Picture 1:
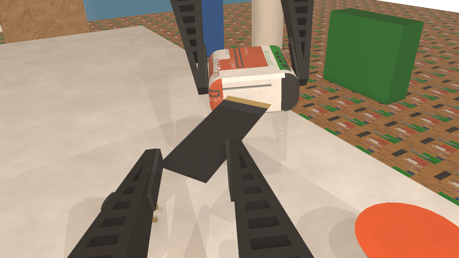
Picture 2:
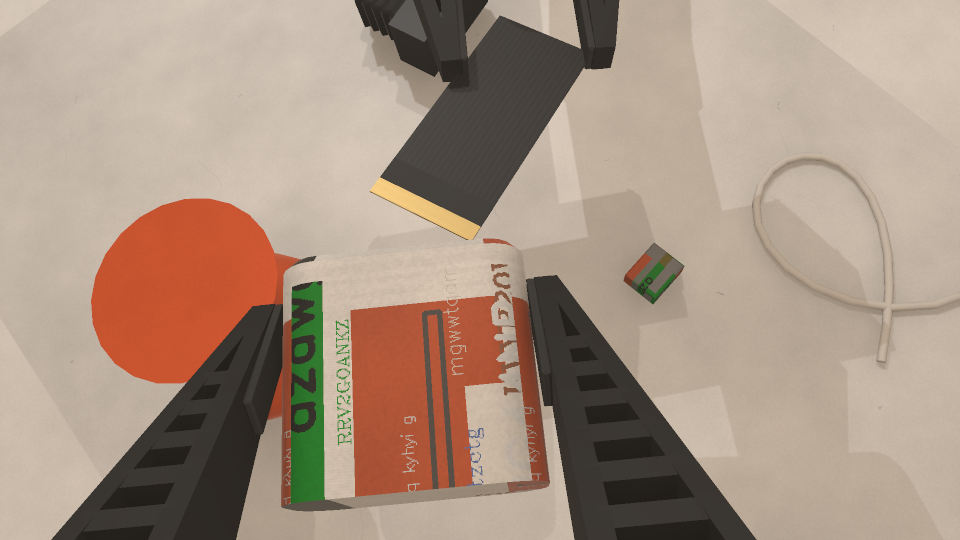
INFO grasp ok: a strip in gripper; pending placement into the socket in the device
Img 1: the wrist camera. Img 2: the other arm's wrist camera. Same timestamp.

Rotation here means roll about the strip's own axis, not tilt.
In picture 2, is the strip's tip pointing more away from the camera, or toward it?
toward
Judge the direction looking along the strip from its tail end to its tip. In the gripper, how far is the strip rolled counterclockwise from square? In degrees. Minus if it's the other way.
2
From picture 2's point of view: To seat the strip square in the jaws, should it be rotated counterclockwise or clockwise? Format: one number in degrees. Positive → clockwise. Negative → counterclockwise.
-2
